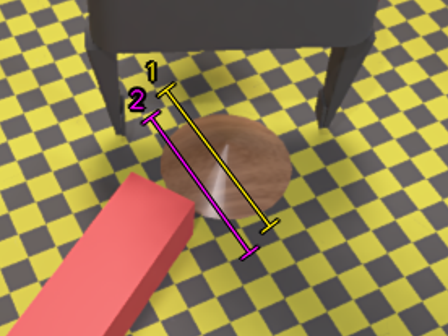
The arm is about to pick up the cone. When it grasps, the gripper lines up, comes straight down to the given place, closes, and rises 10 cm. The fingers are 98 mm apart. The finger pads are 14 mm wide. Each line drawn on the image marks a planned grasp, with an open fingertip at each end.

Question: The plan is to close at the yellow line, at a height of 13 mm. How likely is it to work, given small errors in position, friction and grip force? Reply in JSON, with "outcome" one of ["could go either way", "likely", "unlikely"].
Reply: {"outcome": "unlikely"}
